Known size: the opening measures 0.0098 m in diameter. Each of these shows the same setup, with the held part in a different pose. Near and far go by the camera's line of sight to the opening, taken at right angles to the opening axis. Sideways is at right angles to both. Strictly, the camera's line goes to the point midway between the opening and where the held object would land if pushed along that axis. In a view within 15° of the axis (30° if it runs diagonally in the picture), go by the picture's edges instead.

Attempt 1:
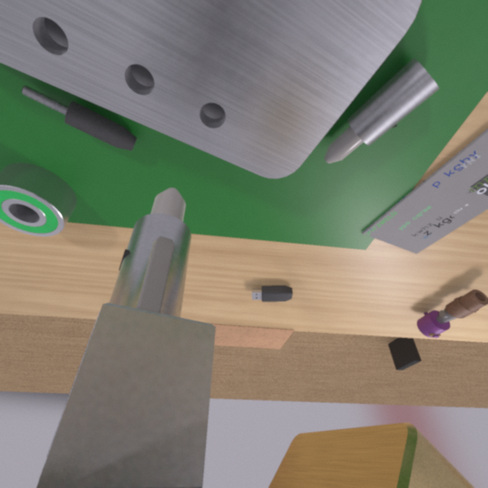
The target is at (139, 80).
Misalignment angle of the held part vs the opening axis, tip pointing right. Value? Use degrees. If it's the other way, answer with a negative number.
-0.3
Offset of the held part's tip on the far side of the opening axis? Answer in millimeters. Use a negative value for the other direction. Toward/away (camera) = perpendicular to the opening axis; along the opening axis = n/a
+12
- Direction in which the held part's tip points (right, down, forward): [-0.02, -0.75, 0.66]

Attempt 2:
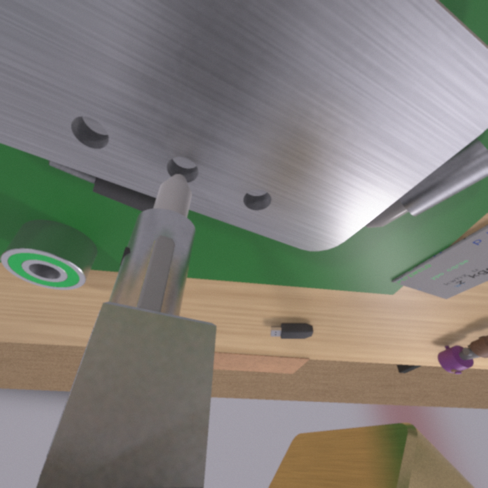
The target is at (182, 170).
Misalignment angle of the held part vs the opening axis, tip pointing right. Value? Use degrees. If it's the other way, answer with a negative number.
+0.5
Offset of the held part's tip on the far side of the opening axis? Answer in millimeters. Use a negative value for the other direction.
+2
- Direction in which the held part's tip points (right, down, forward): [0.06, -0.83, 0.55]

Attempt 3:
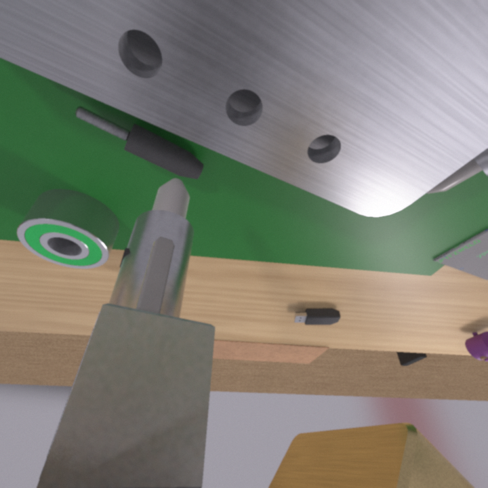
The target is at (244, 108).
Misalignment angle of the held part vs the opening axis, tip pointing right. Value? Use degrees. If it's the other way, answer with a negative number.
+0.6
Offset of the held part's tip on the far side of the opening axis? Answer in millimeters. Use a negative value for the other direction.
+27
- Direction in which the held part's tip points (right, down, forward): [0.03, -0.81, 0.59]

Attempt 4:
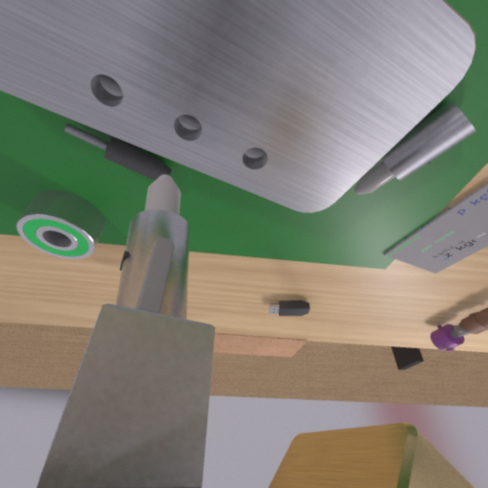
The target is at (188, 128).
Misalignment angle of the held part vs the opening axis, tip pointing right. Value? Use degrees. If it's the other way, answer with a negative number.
-7.1
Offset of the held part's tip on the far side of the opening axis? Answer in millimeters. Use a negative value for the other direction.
+6
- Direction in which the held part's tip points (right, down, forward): [-0.08, -0.84, 0.54]

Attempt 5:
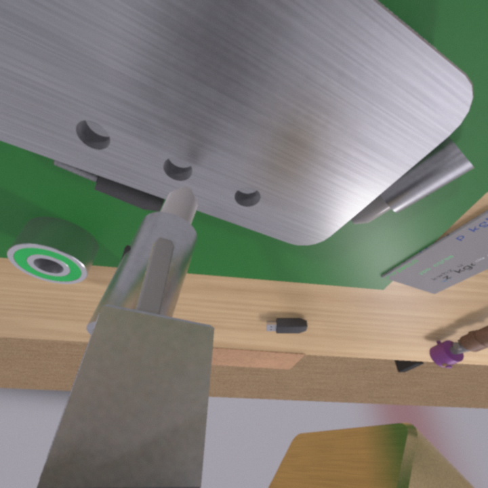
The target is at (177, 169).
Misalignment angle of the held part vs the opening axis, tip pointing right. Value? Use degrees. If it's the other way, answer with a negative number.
+7.0
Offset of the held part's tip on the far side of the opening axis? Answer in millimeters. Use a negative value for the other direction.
0
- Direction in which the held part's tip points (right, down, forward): [0.13, -0.75, 0.65]

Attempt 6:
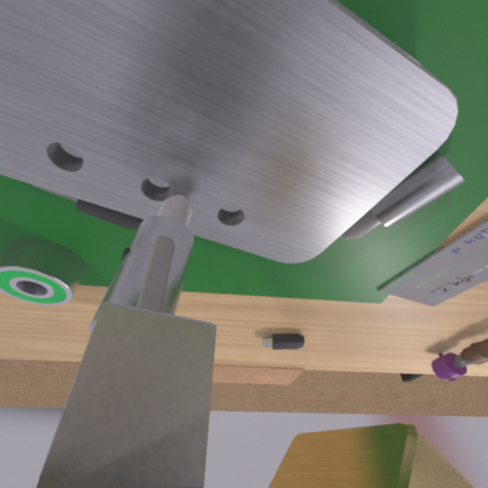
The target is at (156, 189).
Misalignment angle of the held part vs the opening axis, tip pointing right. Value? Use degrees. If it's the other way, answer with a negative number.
+5.0
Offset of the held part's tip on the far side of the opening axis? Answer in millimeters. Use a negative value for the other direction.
+1
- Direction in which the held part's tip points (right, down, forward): [0.05, -0.69, 0.72]

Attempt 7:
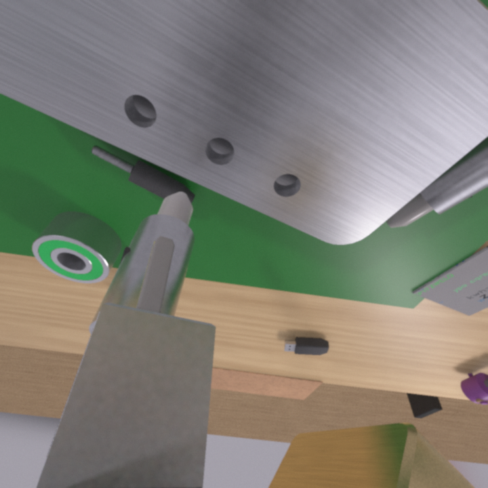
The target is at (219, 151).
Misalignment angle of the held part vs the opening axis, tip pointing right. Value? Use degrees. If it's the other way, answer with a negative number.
0.0
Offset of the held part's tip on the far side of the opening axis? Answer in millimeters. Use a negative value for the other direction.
+14
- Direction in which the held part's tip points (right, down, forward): [0.07, -0.71, 0.70]

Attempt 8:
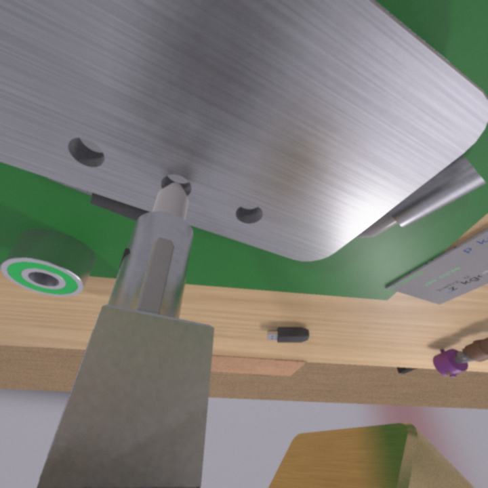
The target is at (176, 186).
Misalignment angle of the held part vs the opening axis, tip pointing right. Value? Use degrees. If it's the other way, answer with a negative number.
0.0
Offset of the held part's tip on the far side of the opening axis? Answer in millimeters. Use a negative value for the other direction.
0
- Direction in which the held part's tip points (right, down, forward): [0.02, -0.78, 0.62]
